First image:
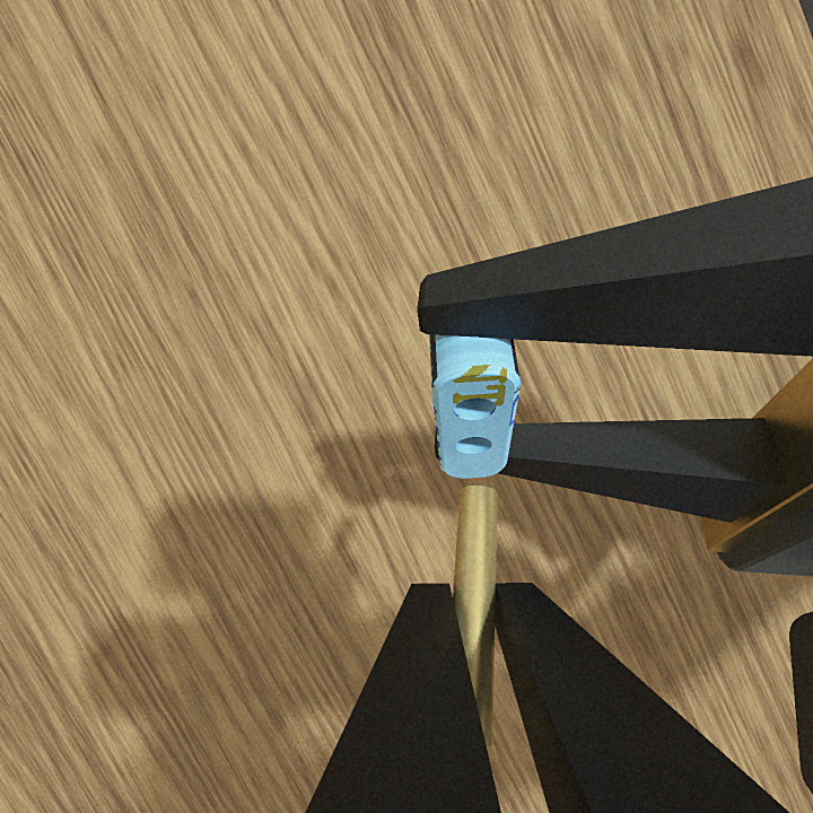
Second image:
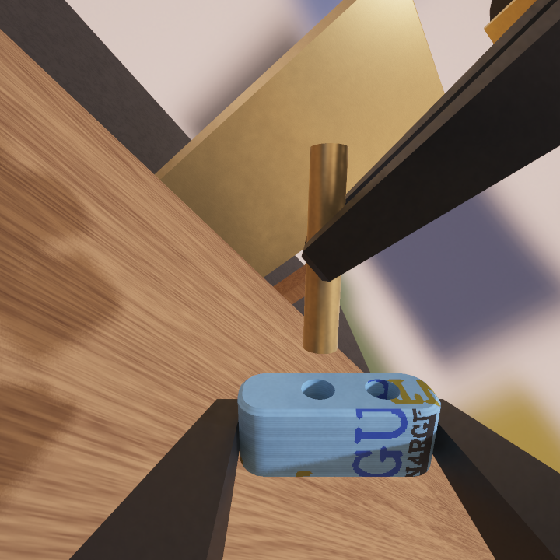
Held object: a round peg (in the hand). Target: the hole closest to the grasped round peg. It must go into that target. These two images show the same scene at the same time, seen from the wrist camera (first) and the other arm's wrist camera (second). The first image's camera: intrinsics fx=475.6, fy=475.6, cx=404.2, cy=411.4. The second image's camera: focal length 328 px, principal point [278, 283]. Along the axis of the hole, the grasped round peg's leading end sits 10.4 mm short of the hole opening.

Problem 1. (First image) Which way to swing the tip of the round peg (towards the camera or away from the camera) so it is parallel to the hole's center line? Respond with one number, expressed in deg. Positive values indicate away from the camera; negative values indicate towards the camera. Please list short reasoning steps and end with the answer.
If it were straight, the round peg would be seen about 69° from end-on
It's seen about 67° from end-on
Its rear end leans 69 - 67 = 2° towards the camera, so its tip points away from the camera
So: -2
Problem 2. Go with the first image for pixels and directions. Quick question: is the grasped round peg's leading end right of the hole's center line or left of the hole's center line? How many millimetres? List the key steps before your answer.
Tip at [478, 493], hole at [473, 445]
Gap along the axis ≈ 10.4 mm
Pushed straight in, it lands at [473, 445]
Its miss has a component of 0.4 px right
Scale that way ≈ 4.9 px/mm
Offset = 0.4 / 4.9 = 0.1 mm
So: Right, 0.1 mm
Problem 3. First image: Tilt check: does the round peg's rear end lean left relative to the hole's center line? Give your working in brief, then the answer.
Tip at [478, 493]
30 mm back along its center line: [471, 666]
If it were straight, that would be at [495, 667]
The difference has a component of 23.6 px left
At about 6.24 px/mm, that's 23.6 / 6.24 = 3.8 mm
Its rear end leans asin(3.8 / 30) = 7° that way, so its tip points right
So: Yes
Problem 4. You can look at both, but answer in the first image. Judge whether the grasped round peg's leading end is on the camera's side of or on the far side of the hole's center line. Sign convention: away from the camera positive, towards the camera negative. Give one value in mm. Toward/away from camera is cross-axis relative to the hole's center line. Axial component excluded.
0.0
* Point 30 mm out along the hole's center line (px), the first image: [488, 599]
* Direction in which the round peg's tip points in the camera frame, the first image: [0.12, -0.84, 0.52]
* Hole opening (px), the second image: [318, 388]
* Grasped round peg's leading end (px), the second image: [319, 347]
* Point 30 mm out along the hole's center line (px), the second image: [323, 257]
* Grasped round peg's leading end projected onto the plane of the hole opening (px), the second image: [318, 389]
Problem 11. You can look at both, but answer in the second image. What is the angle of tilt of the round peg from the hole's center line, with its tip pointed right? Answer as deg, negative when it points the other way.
0
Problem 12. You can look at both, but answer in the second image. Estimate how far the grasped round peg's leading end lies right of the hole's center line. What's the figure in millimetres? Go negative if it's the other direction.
0.0
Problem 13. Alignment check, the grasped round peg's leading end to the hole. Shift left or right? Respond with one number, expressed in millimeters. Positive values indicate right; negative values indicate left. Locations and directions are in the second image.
0.0
